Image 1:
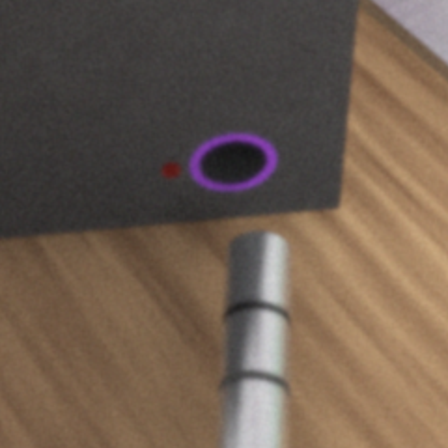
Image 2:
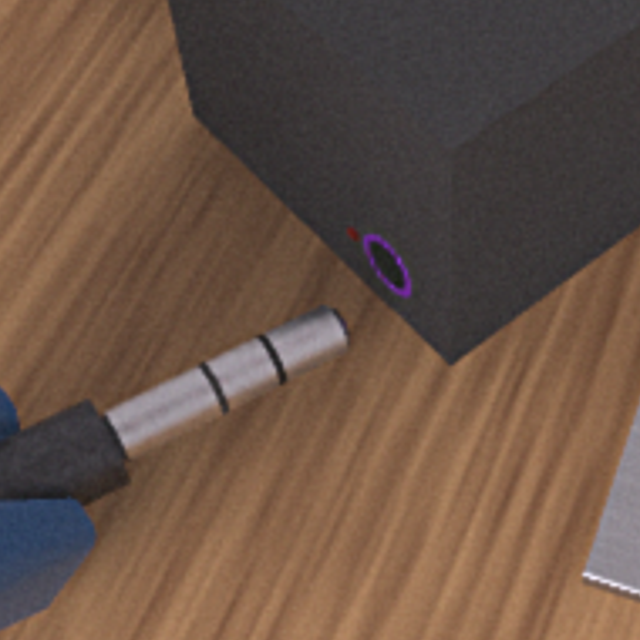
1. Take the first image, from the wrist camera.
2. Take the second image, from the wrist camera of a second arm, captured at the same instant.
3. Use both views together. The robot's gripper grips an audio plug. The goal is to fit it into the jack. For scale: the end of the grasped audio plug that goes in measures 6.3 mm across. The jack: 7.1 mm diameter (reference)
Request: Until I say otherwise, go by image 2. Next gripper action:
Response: Swing the audio plug's back end 8 degrees toward the bottom of the picture and 3 degrees nearer to the camera, pivoting on its tip. Move the audio plug 2.6 mm toward the top of the picture and 1.5 mm nearer to the camera. Then slide it straight in.
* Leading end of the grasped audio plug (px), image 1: (259, 244)
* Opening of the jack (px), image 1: (233, 163)
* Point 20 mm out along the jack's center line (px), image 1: (258, 329)
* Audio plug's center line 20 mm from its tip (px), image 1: (253, 423)
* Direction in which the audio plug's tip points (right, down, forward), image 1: [0.09, -0.74, 0.66]
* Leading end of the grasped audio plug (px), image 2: (341, 324)
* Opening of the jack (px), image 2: (387, 265)
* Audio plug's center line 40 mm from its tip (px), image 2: (26, 481)
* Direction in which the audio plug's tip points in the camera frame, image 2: [0.86, -0.43, 0.28]
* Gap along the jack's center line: 8.6 mm
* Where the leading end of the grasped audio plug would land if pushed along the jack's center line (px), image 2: (397, 285)
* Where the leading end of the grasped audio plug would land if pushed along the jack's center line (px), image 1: (248, 177)
